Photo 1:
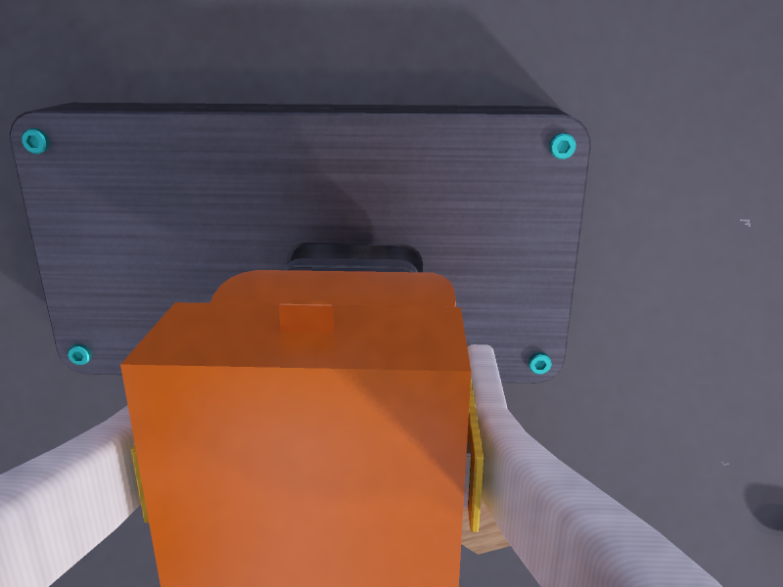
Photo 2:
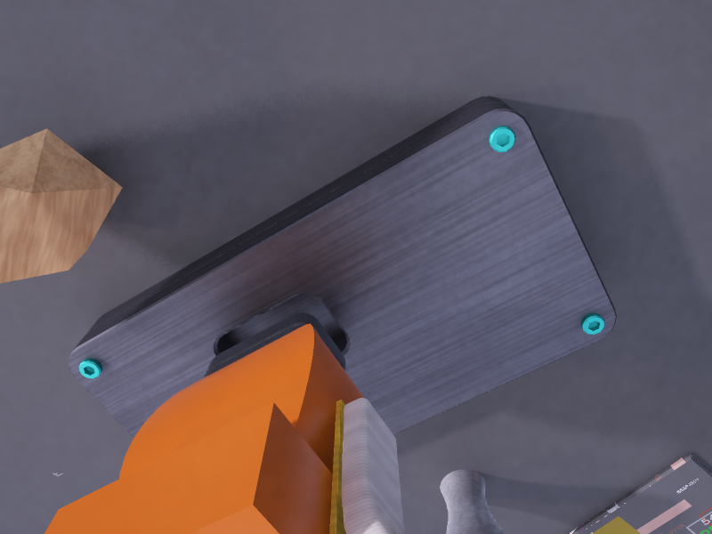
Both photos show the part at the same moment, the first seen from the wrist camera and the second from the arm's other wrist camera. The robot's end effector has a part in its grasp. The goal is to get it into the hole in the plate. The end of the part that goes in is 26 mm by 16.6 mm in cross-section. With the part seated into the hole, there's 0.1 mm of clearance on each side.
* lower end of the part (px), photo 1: [352, 296]
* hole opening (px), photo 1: [354, 285]
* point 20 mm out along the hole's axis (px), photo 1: [344, 328]
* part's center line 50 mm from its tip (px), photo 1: [314, 455]
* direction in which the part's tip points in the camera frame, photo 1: [0.03, -0.38, 0.93]
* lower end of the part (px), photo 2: [278, 361]
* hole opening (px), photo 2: [281, 346]
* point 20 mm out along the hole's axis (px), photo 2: [268, 405]
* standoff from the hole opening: 5.9 mm
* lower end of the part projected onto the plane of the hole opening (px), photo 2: [281, 346]
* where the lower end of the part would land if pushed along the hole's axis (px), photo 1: [354, 285]

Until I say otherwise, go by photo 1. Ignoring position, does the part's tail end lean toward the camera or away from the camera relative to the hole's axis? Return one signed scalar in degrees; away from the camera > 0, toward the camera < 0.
0
